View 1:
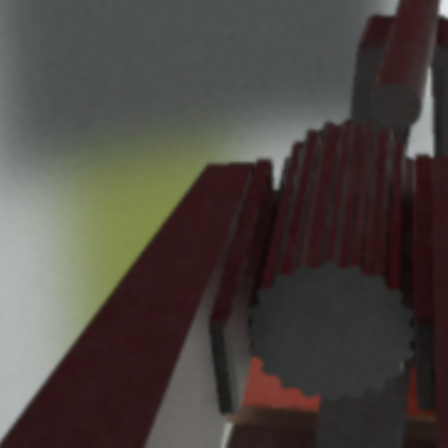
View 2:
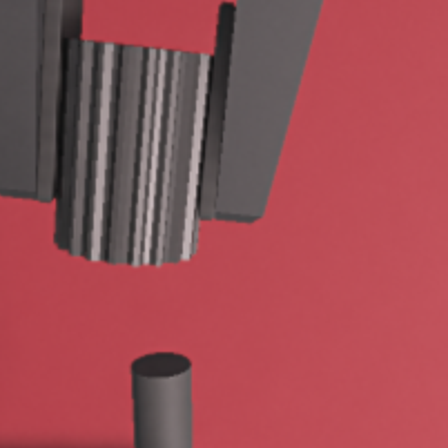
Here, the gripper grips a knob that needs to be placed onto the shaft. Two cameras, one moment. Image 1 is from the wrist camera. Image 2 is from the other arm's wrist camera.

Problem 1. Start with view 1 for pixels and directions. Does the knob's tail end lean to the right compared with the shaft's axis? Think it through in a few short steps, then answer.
Leading end at [349, 177]
20 mm back along its center line: [333, 309]
If it were straight, that would be at [312, 313]
The difference has a component of 20.2 px to the right
At about 9.98 px/mm, that's 20.2 / 9.98 = 2.0 mm
Its tail end leans asin(2.0 / 20) = 6° that way, so its leading end points to the left
=> yes
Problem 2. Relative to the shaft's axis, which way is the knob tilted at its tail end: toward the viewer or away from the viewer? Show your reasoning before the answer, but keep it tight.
Leading end at [349, 177]
20 mm back along its center line: [333, 309]
If it were straight, that would be at [312, 313]
The difference has a component of 8.5 px toward the viewer
At about 7.62 px/mm, that's 8.5 / 7.62 = 1.1 mm
Its tail end leans asin(1.1 / 20) = 3° that way, so its leading end points away from the viewer
=> toward
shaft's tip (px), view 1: [396, 106]
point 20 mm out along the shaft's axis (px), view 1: [372, 209]
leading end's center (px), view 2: [126, 245]
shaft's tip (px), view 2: [161, 364]
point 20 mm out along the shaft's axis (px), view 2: [155, 206]
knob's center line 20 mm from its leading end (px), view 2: [139, 73]
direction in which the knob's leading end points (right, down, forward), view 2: [-0.11, 0.96, 0.25]
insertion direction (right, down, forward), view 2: [0.00, 0.96, 0.27]
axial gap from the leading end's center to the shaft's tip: 15.2 mm
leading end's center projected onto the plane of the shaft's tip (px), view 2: [131, 363]
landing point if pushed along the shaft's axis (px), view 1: [370, 103]
